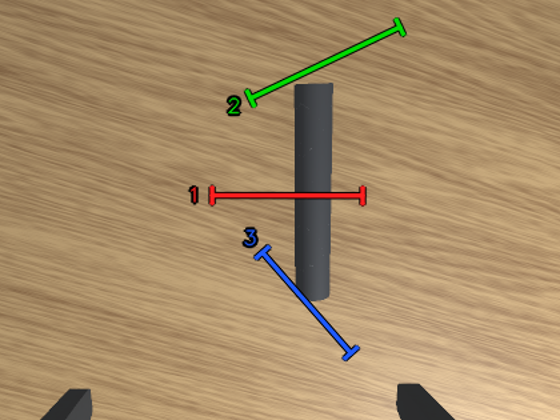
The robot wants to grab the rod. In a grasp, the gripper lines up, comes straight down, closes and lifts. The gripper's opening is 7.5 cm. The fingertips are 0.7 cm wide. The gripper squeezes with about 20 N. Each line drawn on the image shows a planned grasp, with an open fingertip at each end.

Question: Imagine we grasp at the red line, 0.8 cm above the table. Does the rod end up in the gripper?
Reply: Yes
